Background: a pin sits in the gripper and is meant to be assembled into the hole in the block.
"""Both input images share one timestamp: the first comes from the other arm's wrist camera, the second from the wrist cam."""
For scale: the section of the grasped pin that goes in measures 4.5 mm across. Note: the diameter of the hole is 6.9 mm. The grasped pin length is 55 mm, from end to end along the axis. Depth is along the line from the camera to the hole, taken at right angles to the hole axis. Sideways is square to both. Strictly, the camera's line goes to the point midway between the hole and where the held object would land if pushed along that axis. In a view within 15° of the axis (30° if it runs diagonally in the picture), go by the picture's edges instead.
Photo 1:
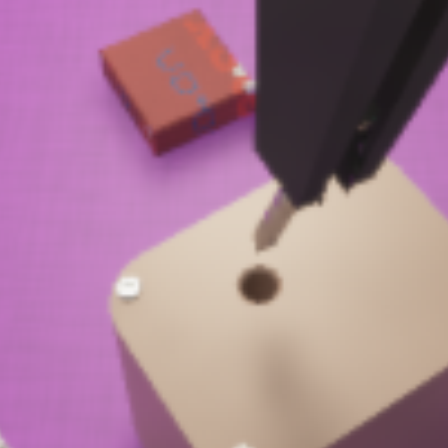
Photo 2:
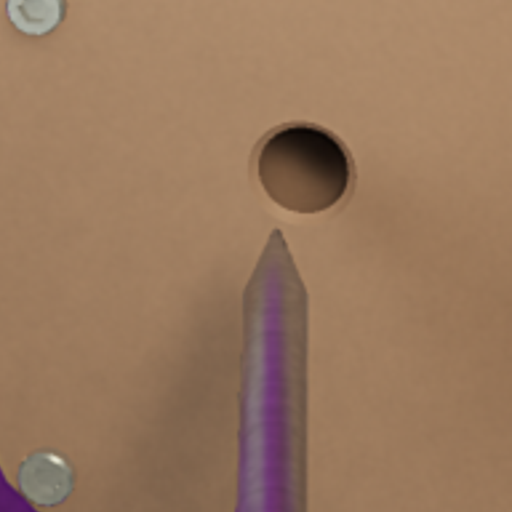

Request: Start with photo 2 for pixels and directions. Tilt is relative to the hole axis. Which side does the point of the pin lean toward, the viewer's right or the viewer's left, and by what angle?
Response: The viewer's left, 15°

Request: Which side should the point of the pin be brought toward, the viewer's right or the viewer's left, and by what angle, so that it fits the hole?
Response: The viewer's right, 15°

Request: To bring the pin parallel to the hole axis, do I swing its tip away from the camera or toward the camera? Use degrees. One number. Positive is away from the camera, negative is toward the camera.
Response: 13

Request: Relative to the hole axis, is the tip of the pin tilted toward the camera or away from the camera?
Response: Toward
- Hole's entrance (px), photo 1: [259, 284]
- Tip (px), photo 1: [256, 251]
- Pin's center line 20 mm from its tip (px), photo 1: [286, 201]
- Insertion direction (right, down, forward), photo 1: [0.05, 0.77, 0.63]
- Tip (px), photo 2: [276, 232]
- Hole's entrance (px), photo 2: [301, 173]
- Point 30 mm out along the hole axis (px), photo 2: [225, 351]
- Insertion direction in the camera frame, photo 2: [0.15, -0.20, 0.97]
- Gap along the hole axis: 10.6 mm
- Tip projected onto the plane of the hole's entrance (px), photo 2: [300, 176]
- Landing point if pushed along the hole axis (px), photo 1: [259, 286]
